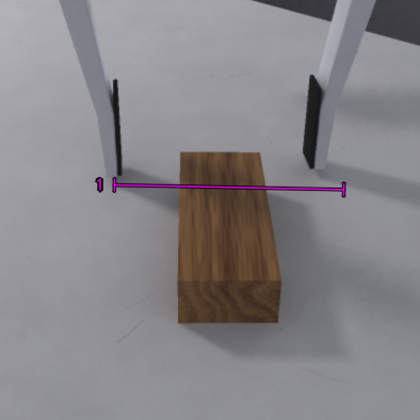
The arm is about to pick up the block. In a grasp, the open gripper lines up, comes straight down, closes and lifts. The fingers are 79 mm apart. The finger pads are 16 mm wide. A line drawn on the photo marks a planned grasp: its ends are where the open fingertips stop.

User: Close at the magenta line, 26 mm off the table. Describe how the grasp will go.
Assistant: The fingers miss it, and close on air.
